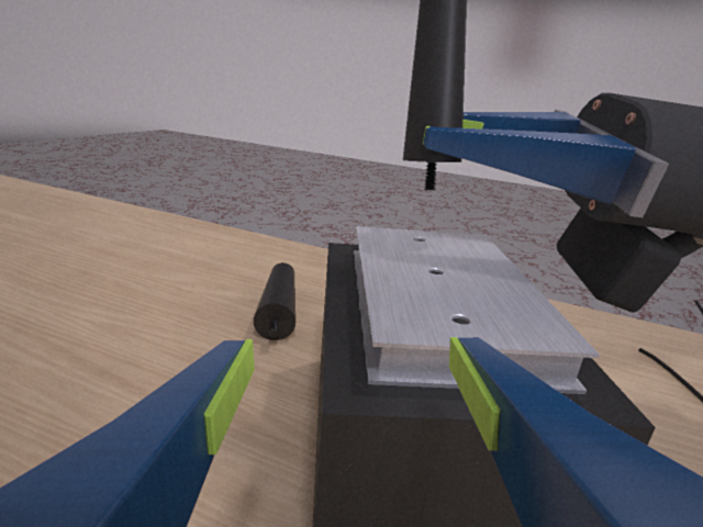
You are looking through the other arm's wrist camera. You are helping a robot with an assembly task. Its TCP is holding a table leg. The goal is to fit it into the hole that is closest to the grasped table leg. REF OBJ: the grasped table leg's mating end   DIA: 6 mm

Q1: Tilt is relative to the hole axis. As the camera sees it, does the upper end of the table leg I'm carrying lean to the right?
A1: No
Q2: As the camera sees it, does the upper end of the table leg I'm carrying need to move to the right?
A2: Yes
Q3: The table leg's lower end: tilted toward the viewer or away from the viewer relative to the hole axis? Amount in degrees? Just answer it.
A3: 7 degrees toward
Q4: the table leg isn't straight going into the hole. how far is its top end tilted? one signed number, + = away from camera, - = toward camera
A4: +7°
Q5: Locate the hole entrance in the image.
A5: x=419, y=239
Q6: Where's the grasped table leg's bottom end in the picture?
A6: x=429, y=190
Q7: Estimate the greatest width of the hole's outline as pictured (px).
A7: 12
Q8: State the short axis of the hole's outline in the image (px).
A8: 4
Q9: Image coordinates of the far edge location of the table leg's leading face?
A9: x=429, y=189
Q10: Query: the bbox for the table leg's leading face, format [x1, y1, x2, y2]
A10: [424, 189, 435, 190]
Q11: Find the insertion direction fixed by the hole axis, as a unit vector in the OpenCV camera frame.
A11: [-0.08, 0.92, 0.38]
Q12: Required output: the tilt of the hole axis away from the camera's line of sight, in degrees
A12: 72
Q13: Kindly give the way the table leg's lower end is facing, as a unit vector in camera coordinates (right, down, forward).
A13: [-0.03, 0.96, 0.26]
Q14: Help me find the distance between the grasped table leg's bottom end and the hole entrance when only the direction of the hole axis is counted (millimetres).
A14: 25.5
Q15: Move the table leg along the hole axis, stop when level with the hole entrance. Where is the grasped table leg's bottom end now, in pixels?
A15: x=422, y=237
